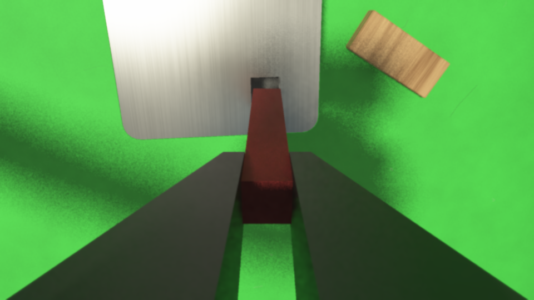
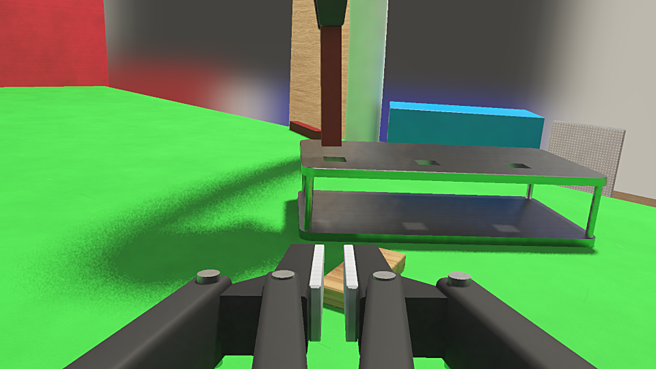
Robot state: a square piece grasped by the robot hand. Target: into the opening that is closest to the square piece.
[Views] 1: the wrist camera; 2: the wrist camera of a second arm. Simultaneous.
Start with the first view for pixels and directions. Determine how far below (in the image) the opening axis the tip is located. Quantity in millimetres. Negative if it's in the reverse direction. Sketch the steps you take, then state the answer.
Tip at (266, 101), opening at (265, 91)
Gap along the axis ≈ 9.2 mm
Pushed straight in, it lands at (265, 97)
Its miss has a component of 5.6 px toward the bottom of the picture
Scale that way ≈ 1.95 px/mm
Offset = 5.6 / 1.95 = 2.9 mm
So: 2.9

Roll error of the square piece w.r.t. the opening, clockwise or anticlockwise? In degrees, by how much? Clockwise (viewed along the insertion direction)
1° clockwise

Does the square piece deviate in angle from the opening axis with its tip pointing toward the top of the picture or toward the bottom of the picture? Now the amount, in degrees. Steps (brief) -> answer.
Tip at (266, 101)
50 mm back along its center line: (266, 140)
If it were straight, that would be at (280, 133)
The difference has a component of 6.7 px toward the bottom of the picture
At about 2.61 px/mm, that's 6.7 / 2.61 = 2.6 mm
Its rear end leans asin(2.6 / 50) = 3° that way, so its tip points toward the top of the picture
So: 3° up

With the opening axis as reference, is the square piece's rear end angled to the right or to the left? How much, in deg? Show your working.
Tip at (266, 101)
50 mm back along its center line: (266, 140)
If it were straight, that would be at (280, 133)
The difference has a component of 13.3 px to the left
At about 2.74 px/mm, that's 13.3 / 2.74 = 4.9 mm
Its rear end leans asin(4.9 / 50) = 6° that way, so its tip points to the right
So: 6° left
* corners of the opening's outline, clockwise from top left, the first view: (250, 77), (280, 76), (280, 105), (251, 106)
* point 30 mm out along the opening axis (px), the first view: (272, 106)
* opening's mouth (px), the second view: (334, 159)
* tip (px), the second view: (331, 145)
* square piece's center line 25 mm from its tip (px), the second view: (331, 107)
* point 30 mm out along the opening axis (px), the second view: (337, 114)
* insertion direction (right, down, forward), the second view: [-0.05, 0.96, 0.26]
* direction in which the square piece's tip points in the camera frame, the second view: [0.01, 0.99, 0.17]
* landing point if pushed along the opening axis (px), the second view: (330, 158)

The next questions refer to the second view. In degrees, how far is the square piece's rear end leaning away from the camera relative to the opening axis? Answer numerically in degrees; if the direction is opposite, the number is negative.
5

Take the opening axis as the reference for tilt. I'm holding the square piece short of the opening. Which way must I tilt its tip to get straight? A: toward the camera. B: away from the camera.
B

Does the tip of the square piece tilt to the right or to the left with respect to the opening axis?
right

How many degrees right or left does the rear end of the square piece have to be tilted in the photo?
3° right.
